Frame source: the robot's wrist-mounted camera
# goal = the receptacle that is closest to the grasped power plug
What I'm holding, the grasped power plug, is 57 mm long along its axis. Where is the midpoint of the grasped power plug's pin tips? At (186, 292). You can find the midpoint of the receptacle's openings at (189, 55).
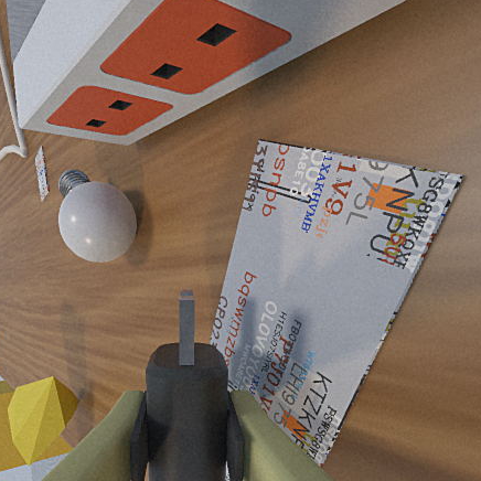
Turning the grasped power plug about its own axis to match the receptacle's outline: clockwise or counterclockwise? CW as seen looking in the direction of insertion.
Clockwise
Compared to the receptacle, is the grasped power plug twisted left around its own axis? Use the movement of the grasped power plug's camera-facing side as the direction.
Yes
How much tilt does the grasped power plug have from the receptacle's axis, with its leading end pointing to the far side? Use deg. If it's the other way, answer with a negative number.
0.0
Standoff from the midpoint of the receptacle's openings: 61.0 mm
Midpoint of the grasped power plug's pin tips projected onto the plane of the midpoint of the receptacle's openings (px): (186, 53)
